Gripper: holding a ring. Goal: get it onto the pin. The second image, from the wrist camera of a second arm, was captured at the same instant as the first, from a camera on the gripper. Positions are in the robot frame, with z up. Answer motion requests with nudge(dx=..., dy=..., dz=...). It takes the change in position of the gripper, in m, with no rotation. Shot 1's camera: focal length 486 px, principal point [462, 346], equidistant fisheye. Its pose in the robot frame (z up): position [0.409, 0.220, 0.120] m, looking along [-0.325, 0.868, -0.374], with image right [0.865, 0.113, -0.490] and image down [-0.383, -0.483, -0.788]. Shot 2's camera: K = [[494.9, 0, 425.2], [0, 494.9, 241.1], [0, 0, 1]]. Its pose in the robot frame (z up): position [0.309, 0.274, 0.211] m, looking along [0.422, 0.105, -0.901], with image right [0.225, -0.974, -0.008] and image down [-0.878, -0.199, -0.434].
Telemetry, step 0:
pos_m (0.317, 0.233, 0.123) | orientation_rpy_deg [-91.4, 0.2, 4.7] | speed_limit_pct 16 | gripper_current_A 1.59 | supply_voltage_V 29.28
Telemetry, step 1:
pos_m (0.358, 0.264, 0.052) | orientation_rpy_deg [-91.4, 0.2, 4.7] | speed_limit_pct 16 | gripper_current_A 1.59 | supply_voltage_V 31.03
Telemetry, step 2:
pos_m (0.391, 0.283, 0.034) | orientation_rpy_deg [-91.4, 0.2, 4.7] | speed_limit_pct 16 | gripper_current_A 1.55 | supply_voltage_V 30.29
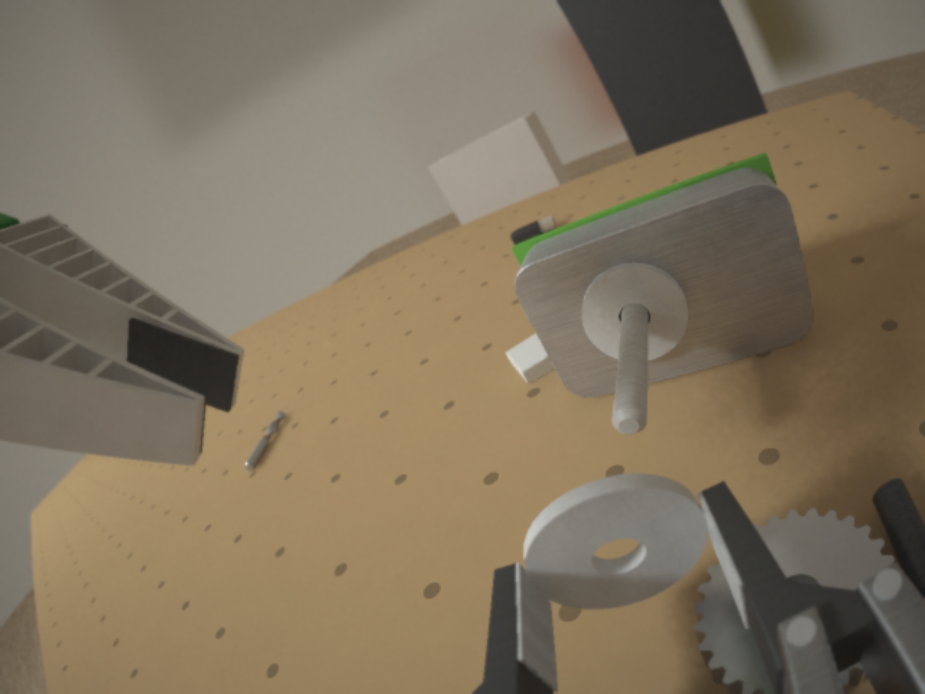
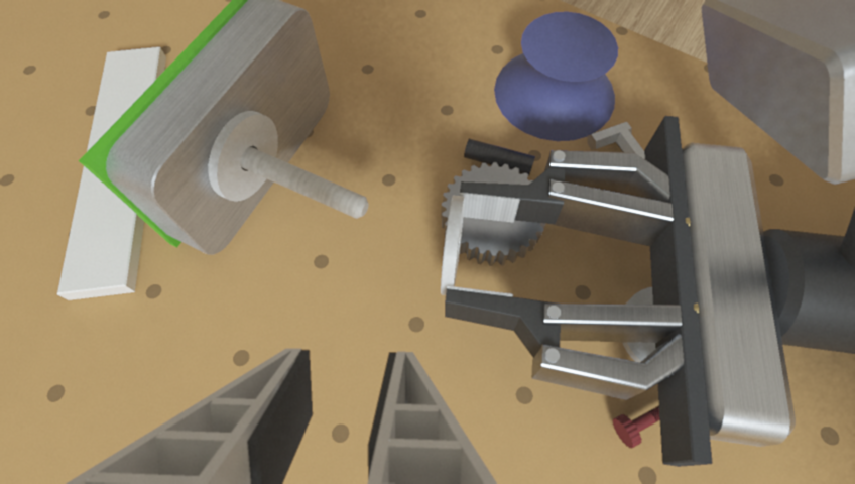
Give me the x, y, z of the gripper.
(0.391, 0.283, 0.034)

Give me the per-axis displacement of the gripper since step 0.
(0.074, 0.050, -0.089)

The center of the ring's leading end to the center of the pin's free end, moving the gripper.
nudge(dx=0.009, dy=0.036, dz=-0.001)

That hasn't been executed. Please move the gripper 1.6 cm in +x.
nudge(dx=0.016, dy=0.000, dz=0.000)
